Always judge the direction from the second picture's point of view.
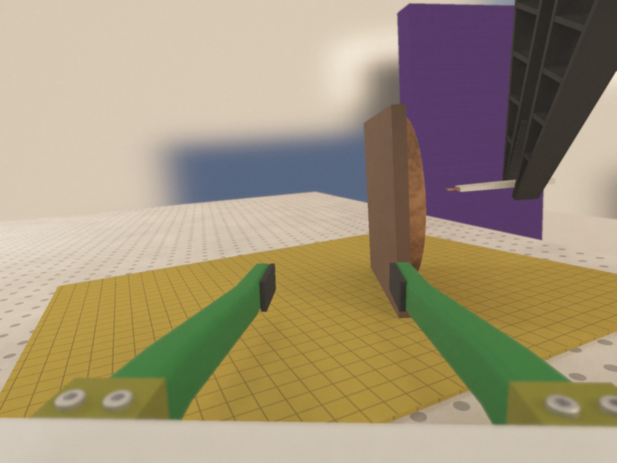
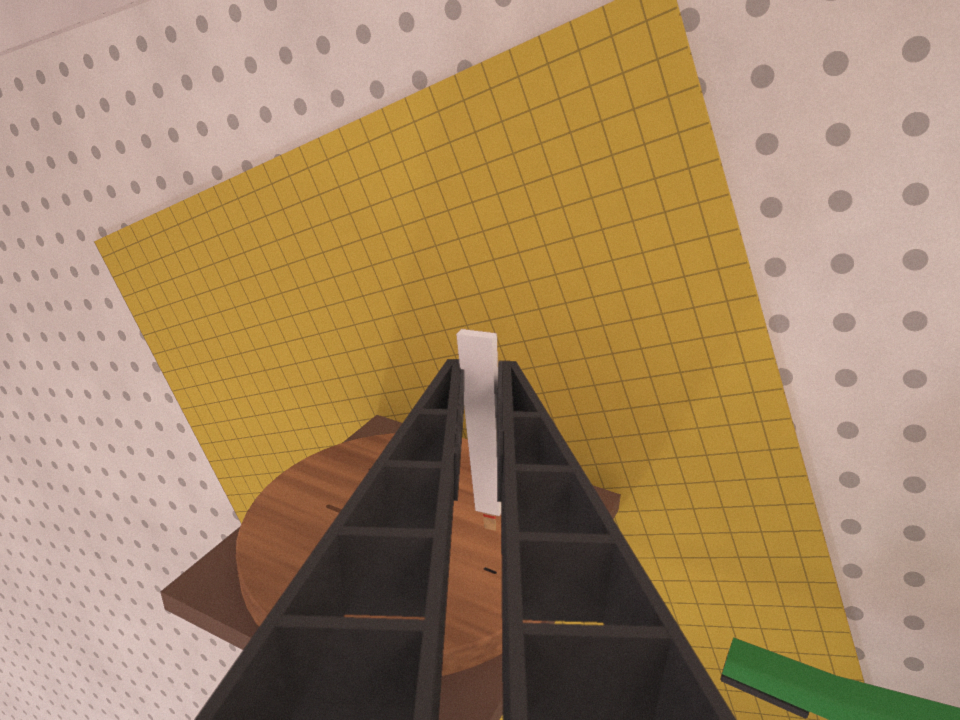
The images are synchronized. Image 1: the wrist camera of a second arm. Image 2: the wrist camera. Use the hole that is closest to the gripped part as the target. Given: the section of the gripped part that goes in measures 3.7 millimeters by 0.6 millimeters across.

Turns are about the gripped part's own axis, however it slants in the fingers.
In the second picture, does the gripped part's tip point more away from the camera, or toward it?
Away

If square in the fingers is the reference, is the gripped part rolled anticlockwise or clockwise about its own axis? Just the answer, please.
Clockwise
